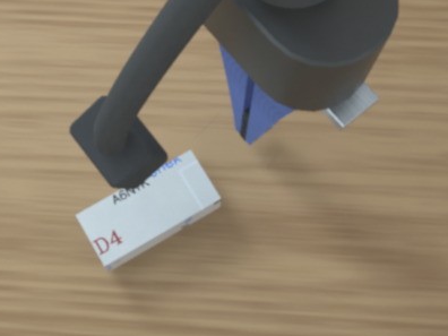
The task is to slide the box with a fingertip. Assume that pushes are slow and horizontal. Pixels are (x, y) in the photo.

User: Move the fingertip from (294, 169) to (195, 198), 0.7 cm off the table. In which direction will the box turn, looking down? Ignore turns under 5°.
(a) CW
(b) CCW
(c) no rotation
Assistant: c
